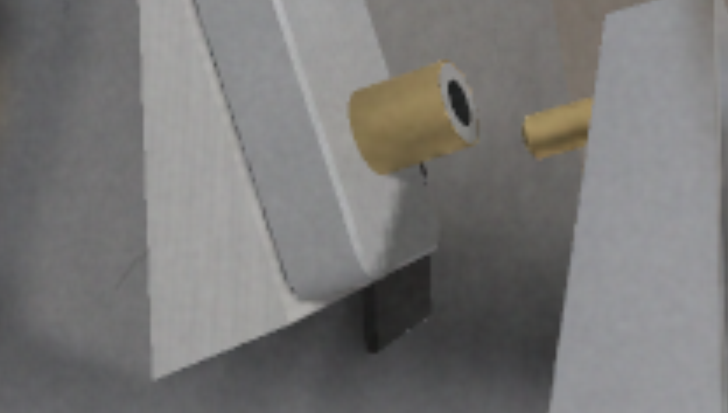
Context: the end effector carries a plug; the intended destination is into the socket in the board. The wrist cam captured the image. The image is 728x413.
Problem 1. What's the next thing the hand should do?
Swing the plug's back end 2° up in the image, pivoting on its tip. Move the plug 6.8 mm up in the image. Then push it straight in.
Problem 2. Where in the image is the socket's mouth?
[459, 102]
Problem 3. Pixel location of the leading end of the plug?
[528, 138]
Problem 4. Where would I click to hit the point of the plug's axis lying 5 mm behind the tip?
[566, 128]
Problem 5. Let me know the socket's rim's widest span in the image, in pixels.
49 px
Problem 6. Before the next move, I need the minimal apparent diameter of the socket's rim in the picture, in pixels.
17 px
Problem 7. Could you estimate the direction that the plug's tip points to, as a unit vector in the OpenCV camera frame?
[-0.94, 0.27, 0.20]
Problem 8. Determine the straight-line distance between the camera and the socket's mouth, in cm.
19.8 cm
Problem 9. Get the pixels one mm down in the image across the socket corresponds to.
8.2
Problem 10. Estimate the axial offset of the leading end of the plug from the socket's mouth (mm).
6.9 mm
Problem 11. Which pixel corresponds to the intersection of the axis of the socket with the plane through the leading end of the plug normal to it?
[510, 85]
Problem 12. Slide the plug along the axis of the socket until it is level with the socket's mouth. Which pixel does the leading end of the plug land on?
[476, 155]
